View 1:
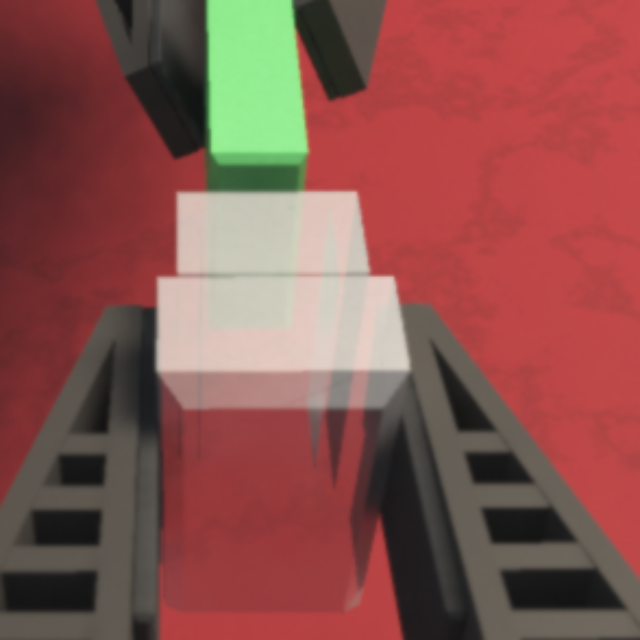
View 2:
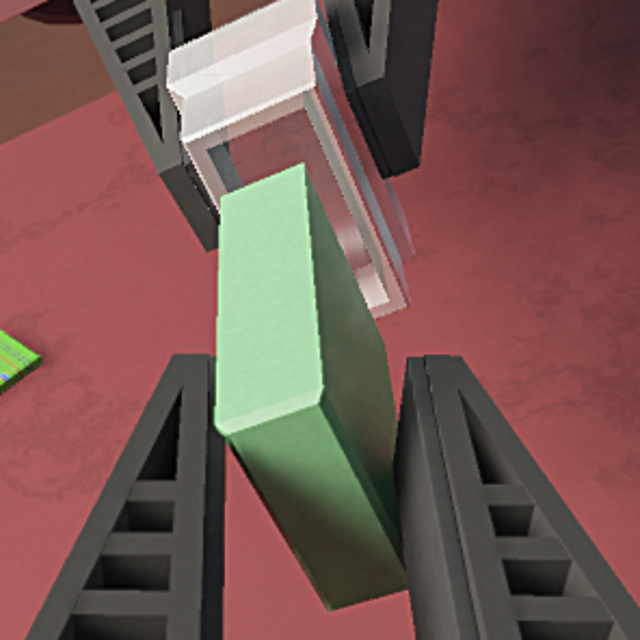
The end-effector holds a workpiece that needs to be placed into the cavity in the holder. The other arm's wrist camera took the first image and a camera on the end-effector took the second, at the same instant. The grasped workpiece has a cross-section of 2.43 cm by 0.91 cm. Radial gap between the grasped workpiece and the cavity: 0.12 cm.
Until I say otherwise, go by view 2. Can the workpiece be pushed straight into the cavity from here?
Yes. It's lined up and straight, so guide it straight in.
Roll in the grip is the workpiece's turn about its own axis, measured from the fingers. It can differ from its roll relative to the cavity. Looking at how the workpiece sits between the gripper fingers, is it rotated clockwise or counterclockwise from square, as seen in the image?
Counterclockwise
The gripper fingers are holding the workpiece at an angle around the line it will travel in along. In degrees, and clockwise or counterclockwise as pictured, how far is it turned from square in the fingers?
24.9 degrees, counterclockwise
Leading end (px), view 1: [254, 252]
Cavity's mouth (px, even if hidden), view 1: [258, 312]
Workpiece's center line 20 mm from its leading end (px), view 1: [247, 129]
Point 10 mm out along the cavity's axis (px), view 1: [254, 241]
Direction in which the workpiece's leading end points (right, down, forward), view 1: [-0.01, 0.75, -0.66]
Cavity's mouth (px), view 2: [301, 229]
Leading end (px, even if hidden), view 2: [306, 270]
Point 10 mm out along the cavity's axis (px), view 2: [306, 277]
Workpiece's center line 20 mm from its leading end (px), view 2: [315, 384]
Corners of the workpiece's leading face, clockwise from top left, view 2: [230, 196], [298, 168], [376, 337], [313, 360]
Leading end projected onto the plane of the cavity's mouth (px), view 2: [302, 229]
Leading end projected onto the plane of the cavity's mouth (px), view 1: [258, 313]
